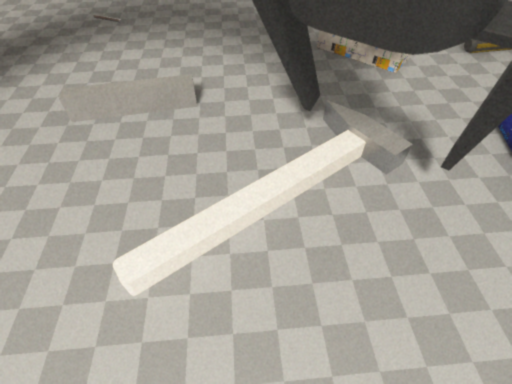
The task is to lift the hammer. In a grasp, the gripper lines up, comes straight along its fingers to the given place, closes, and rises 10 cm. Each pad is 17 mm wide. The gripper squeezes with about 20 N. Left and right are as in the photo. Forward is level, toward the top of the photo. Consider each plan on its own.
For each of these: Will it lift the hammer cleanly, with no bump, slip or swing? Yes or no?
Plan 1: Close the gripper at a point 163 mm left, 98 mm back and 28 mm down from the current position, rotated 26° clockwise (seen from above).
No
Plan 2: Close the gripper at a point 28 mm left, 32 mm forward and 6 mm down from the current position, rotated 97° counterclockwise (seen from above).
No
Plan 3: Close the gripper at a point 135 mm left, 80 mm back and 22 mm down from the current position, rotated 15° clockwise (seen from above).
No
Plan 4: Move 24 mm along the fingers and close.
Yes
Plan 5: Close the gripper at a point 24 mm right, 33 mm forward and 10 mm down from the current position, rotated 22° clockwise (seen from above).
No
